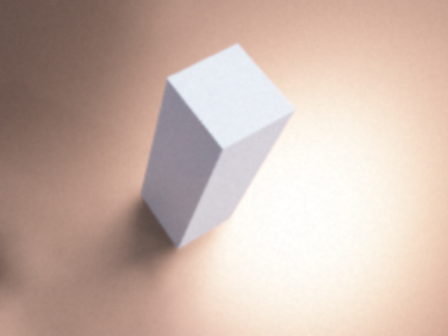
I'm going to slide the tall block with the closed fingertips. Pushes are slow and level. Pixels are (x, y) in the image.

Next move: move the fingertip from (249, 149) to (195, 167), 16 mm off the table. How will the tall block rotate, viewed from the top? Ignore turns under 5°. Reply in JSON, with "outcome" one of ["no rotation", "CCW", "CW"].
{"outcome": "CCW"}
